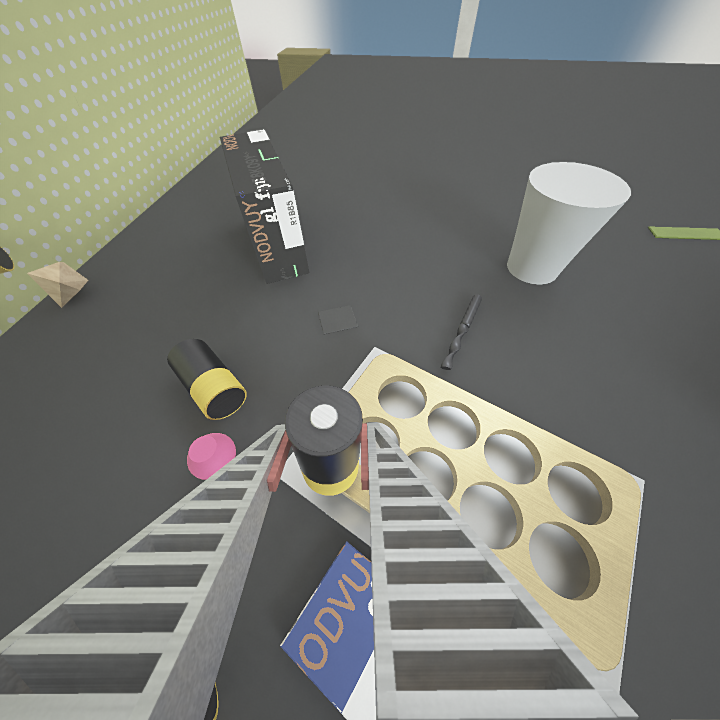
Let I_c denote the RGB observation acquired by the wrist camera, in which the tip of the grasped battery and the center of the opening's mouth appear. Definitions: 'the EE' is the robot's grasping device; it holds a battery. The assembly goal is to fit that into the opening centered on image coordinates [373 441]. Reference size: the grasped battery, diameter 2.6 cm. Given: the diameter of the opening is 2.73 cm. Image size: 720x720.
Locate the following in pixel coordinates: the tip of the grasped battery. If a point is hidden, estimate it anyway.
(330, 466)

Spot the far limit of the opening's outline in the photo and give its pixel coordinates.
(369, 416)

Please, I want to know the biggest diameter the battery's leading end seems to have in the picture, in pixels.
57 px

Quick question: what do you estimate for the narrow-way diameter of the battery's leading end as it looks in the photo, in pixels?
55 px

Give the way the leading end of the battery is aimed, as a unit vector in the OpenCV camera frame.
[-0.03, 0.60, 0.80]

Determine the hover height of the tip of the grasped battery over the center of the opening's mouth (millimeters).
6.9 mm

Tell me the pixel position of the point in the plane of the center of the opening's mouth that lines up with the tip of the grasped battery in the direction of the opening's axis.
(331, 470)

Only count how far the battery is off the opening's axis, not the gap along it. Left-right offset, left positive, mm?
22.2 mm

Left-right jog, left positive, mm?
-22.2 mm

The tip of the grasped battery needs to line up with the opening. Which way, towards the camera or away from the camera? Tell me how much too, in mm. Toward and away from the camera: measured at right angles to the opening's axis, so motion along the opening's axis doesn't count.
away, 11.3 mm

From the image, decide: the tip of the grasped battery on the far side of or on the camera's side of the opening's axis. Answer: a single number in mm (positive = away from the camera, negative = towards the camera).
-11.3

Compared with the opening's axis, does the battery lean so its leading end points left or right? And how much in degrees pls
left, 3 deg

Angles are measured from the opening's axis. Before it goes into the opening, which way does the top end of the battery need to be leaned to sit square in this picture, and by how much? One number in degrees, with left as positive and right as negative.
3°

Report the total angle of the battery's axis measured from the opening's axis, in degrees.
4 deg
